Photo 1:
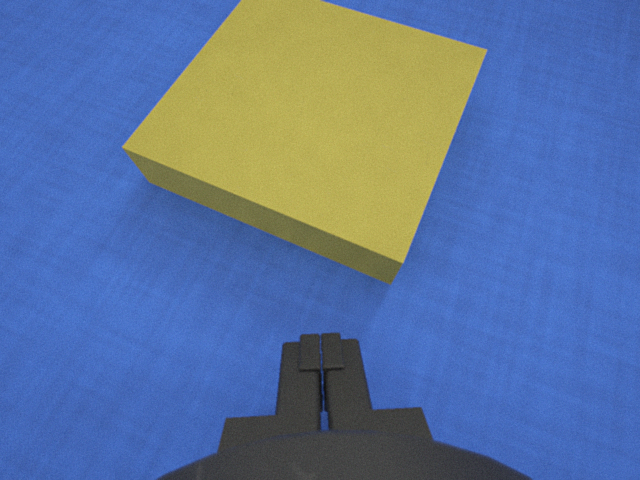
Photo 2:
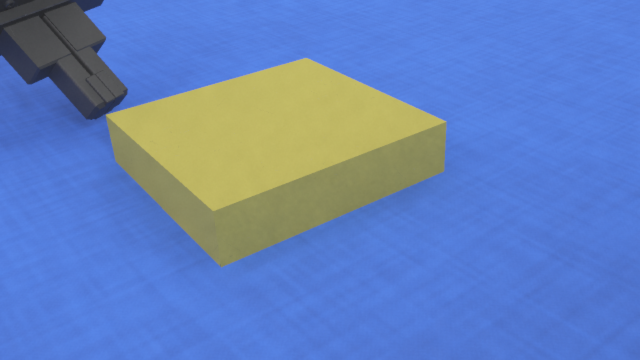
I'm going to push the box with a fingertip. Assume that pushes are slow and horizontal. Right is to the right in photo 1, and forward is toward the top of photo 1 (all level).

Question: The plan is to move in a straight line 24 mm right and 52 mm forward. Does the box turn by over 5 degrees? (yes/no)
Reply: yes

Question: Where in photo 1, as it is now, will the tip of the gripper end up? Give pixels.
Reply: (384, 206)

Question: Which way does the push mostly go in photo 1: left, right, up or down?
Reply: up

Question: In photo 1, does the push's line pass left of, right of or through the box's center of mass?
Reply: Right of it
